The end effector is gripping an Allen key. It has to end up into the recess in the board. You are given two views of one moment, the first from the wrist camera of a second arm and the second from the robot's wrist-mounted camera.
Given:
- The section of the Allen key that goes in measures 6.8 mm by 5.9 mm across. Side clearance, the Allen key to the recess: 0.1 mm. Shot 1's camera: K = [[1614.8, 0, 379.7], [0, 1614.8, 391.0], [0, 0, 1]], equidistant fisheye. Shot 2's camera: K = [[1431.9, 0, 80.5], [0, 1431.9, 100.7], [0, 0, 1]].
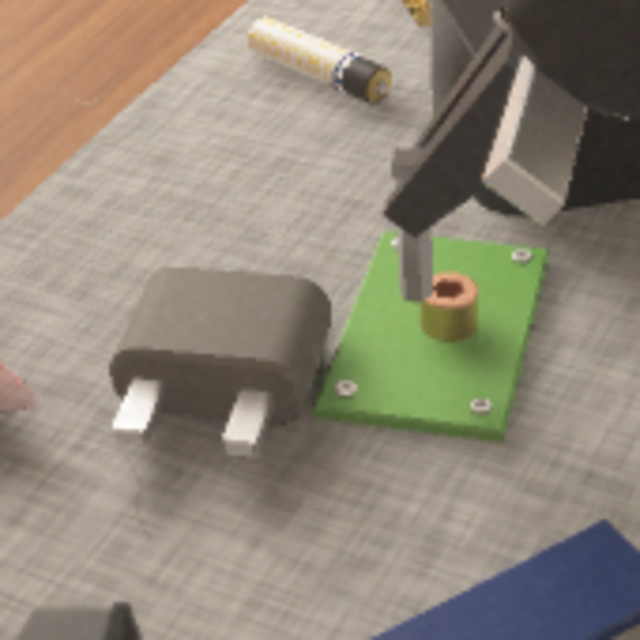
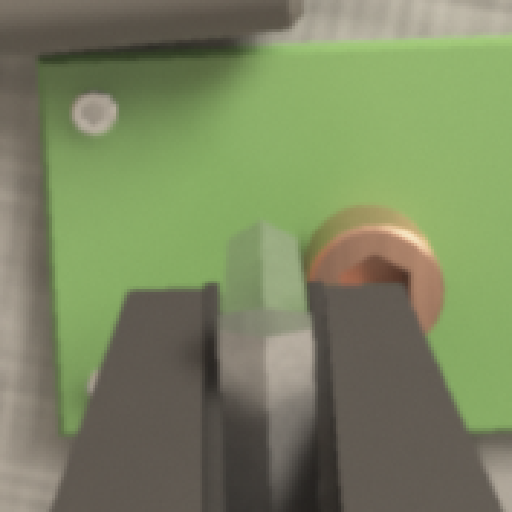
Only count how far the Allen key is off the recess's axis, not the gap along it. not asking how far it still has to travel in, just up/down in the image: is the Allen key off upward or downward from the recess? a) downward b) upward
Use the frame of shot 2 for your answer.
b
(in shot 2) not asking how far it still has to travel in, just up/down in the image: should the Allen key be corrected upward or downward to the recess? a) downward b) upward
a
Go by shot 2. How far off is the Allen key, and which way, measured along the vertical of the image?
4.2 mm toward the top
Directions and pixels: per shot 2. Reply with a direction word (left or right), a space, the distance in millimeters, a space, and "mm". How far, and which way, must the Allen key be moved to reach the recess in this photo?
right 10.2 mm
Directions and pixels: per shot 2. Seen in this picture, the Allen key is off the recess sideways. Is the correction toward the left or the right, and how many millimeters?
Toward the right, 10.2 mm
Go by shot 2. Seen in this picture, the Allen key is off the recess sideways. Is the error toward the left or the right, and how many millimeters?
Toward the left, 10.2 mm
